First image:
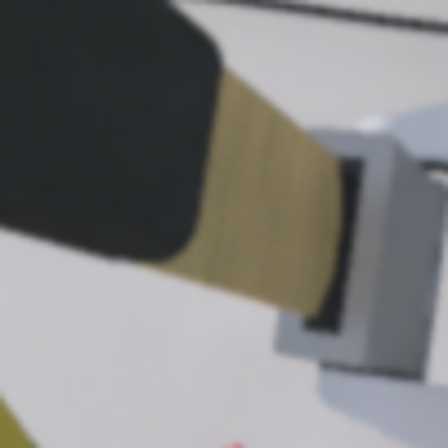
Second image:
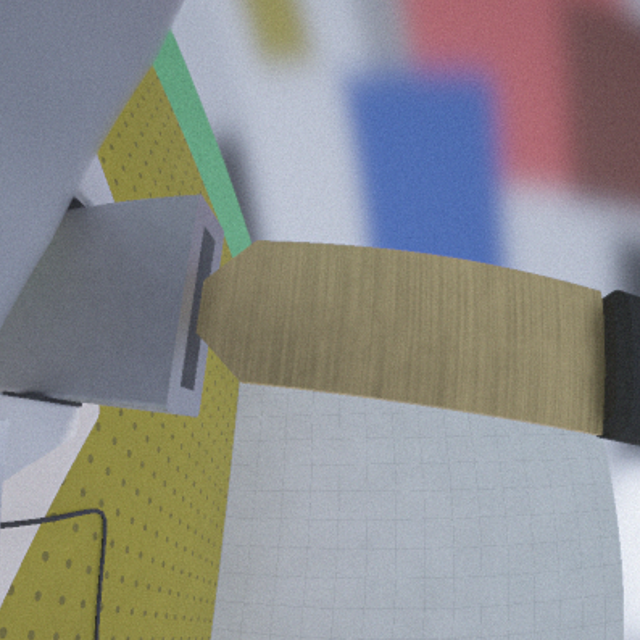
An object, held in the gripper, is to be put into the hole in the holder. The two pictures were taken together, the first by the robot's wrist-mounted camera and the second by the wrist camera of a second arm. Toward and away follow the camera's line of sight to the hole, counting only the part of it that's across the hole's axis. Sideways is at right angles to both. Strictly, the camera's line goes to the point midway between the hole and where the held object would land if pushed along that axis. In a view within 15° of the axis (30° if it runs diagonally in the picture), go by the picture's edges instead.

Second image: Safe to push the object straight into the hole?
Yes. It's lined up and straight, so guide it straight in.
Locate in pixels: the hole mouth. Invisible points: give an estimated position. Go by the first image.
[334, 244]
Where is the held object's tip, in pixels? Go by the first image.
[333, 243]
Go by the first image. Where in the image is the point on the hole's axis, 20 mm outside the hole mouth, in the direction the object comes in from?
[294, 222]
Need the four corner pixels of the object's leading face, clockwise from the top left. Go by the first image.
[334, 214], [341, 215], [332, 273], [325, 272]
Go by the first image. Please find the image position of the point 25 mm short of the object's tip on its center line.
[282, 215]
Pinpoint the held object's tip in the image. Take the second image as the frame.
[201, 307]
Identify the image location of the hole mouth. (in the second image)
[199, 307]
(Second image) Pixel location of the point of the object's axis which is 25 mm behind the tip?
[362, 319]
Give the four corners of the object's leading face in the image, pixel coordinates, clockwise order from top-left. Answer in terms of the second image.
[203, 280], [205, 283], [198, 334], [196, 332]
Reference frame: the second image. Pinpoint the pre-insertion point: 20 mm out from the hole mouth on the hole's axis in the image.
[326, 315]
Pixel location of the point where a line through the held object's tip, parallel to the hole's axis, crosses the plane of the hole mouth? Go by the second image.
[199, 307]
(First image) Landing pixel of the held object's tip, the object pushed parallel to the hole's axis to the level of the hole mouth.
[334, 244]
